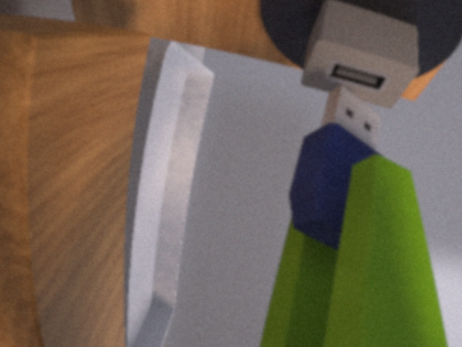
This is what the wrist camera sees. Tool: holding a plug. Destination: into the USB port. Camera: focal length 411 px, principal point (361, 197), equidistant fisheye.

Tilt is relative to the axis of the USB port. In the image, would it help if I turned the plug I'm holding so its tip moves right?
No
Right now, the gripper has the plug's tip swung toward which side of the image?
Right
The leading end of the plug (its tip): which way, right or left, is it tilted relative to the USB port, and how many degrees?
Right, 5°
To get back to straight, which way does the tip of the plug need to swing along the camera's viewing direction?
Toward the camera
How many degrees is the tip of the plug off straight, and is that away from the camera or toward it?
3°, away from the camera
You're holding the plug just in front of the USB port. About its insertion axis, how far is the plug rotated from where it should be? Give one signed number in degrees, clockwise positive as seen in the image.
+25°
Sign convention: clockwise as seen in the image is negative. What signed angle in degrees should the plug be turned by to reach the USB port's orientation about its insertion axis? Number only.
25
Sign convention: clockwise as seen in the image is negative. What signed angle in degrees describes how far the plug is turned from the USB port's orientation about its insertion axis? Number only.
-25
